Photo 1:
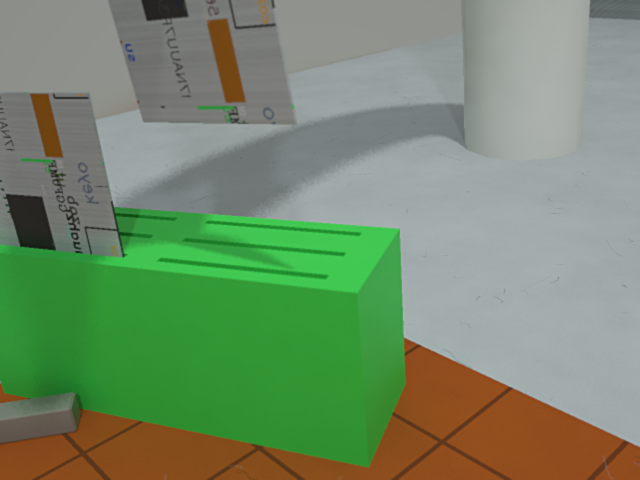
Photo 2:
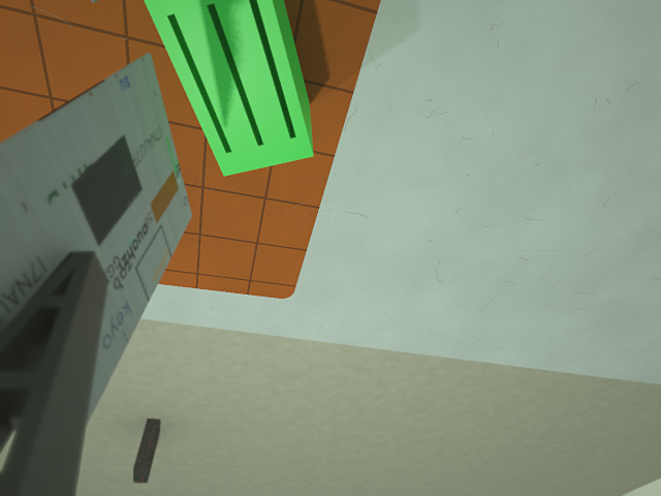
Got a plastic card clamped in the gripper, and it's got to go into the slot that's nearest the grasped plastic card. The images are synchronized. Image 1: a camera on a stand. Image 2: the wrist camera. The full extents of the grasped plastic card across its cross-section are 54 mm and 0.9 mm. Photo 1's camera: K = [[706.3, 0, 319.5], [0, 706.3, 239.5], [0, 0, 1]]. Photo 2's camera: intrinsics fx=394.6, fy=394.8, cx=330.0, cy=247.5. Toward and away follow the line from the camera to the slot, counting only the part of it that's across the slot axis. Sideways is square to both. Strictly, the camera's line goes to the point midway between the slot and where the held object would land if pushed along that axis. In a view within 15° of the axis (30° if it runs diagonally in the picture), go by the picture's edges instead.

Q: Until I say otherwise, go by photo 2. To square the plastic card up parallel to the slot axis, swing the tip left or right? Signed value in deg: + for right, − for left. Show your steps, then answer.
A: Tip at (173, 144)
50 mm back along its center line: (101, 236)
If it were straight, that would be at (122, 248)
The difference has a component of 23.7 px left
At about 5.02 px/mm, that's 23.7 / 5.02 = 4.7 mm
Its tail end leans asin(4.7 / 50) = 5° that way, so its tip points right
Answer: -5
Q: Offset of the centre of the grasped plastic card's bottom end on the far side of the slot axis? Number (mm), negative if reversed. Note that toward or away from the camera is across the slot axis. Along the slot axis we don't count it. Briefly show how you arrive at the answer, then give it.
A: Photo 2: tip at (173, 144), slot at (203, 91)
Photo 1: tip at (214, 123), slot at (239, 267)
Let g be the gap along the axis, d the offset away from photo 2's camera, and s the offset to the right in photo 2
s ≈ -1.5 mm
In photo 2 it looks 19.2 mm out along the axis: 0.4 g + 0.92 d + 0.01 s = 19.2
In photo 1 it looks 39.1 mm out along the axis: 0.9 g - 0.42 d + 0.1 s = 39.1
Solving: g = 44.4 mm, d = 1.6 mm
Answer: 1.6
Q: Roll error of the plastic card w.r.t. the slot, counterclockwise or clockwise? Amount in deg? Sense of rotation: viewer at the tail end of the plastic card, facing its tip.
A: clockwise, 12 deg
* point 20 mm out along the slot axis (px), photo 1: (230, 204)
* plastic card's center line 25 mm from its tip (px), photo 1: (190, 27)
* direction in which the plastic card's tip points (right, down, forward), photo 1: [0.17, 0.89, 0.42]
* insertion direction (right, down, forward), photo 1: [0.08, 0.91, 0.41]
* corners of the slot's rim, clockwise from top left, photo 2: (166, 15), (174, 13), (232, 151), (226, 153)
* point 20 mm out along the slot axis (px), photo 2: (193, 111)
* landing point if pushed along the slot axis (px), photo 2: (198, 93)
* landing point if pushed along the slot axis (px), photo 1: (235, 271)
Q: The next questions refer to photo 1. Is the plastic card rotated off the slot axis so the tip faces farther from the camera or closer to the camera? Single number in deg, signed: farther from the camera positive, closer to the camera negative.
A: 0
